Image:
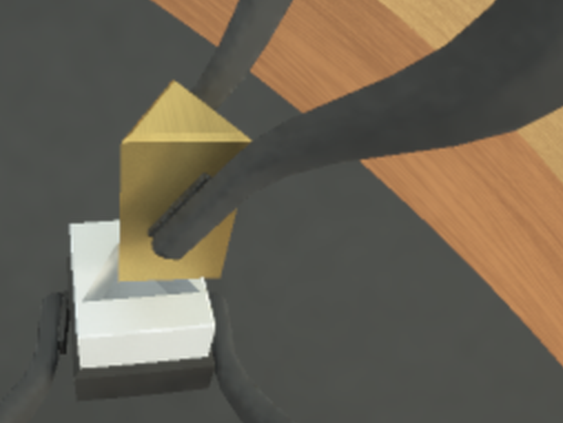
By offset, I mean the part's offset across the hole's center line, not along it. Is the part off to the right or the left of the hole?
It's off to the right.
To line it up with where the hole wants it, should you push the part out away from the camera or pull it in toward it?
Pull in
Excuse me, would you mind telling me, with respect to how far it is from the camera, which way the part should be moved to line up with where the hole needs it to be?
Nearer the camera
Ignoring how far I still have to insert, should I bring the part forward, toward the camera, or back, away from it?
I should bring it forward.
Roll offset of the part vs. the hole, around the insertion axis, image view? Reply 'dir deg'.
cw 3
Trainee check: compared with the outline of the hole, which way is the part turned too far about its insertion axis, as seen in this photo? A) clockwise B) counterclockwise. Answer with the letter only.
A
